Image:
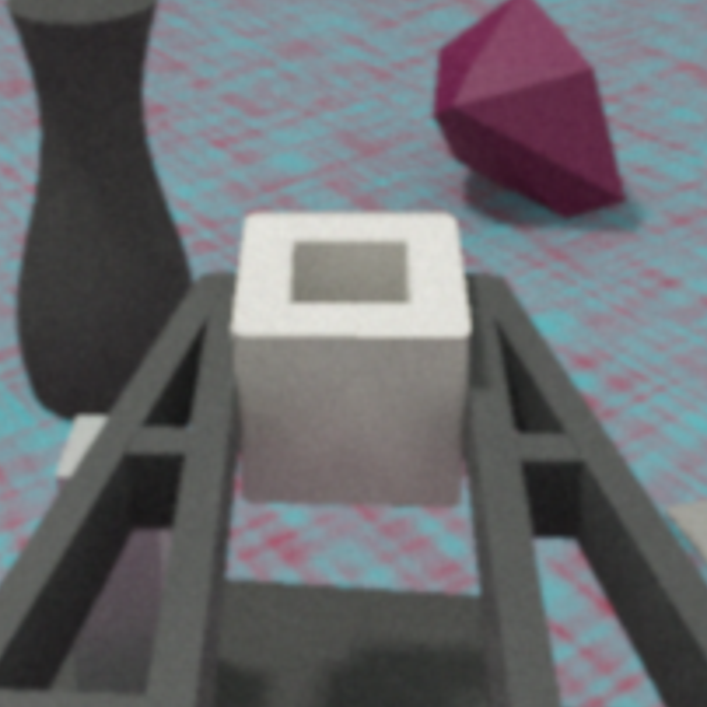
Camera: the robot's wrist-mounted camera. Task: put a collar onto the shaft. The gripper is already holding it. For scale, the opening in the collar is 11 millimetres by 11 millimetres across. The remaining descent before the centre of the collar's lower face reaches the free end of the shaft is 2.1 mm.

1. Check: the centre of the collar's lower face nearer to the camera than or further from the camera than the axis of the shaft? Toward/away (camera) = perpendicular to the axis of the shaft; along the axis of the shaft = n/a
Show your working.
Bottom at (350, 436), shaft at (115, 447)
Gap along the axis ≈ 2.1 mm
Pushed straight on, it lands at (350, 454)
Its miss has a component of 14.7 px nearer to the camera
Scale that way ≈ 6.24 px/mm
Offset = 14.7 / 6.24 = 2.4 mm
Answer: Nearer

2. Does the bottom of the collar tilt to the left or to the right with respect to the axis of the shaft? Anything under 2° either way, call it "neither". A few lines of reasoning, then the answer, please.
Bottom at (350, 436)
10 mm back along its center line: (350, 352)
If it were straight, that would be at (351, 349)
The difference has a component of 1.6 px to the left
At about 10.61 px/mm, that's 1.6 / 10.61 = 0.2 mm
Its rear end leans asin(0.2 / 10) = 1° that way, so its bottom points to the right
Answer: neither

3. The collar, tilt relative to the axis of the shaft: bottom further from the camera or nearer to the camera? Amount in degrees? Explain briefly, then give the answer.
If it were straight, the collar would be seen about 53° from end-on
It's seen about 51° from end-on
Its rear end leans 53 - 51 = 2° nearer to the camera, so its bottom points further from the camera
Answer: 2° further

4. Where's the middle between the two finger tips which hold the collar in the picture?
(350, 304)

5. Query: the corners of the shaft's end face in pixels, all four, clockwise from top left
(77, 415), (172, 420), (156, 481), (55, 476)

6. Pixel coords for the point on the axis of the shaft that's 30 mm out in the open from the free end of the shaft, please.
(94, 176)

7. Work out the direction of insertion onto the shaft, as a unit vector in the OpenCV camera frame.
[0.03, 0.91, 0.42]

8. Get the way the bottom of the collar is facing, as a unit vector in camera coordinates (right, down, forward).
[0.05, 0.89, 0.46]
